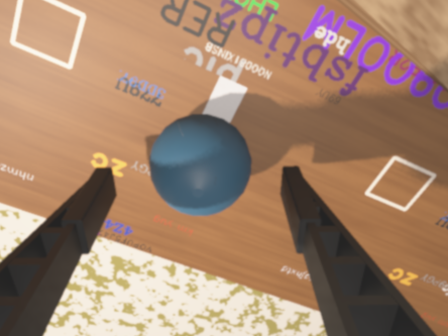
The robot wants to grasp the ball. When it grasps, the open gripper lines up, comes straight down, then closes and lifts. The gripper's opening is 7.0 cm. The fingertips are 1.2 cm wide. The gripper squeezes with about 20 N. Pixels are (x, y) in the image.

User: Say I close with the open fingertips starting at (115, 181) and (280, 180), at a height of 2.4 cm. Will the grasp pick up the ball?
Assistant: Yes.
